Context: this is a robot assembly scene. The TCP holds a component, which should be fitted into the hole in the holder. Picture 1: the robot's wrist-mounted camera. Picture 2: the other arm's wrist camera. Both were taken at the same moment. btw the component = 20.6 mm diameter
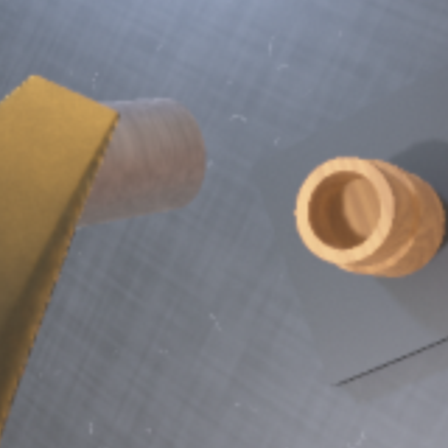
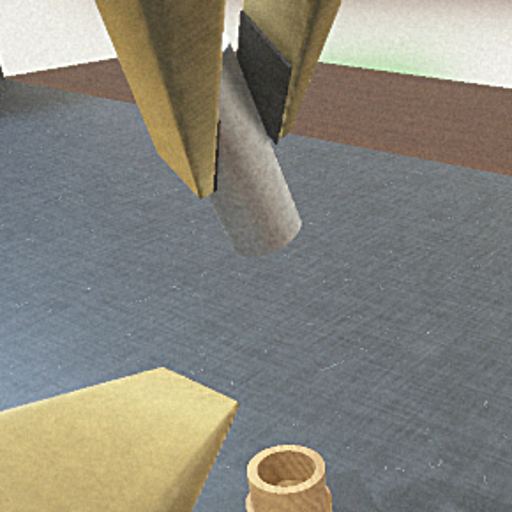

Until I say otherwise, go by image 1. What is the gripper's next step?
Swing the component's rear end 18.3 deg up in the image and 10.7 deg towards the camera, pivoting on its tip. Shift the component 0.8 mm down in the image. Then slide it straight in.
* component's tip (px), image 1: x=167, y=153
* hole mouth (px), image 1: x=343, y=209
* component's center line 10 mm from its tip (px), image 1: x=125, y=159
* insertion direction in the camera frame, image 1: [0.37, 0.21, 0.90]
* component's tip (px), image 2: x=266, y=233
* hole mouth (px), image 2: x=286, y=468
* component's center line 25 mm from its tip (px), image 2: x=227, y=145
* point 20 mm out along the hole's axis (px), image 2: x=281, y=422
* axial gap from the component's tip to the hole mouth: 83.1 mm
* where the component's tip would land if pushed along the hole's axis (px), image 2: x=288, y=467
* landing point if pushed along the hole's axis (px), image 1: x=345, y=207
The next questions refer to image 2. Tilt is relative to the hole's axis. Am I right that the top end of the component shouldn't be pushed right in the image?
No
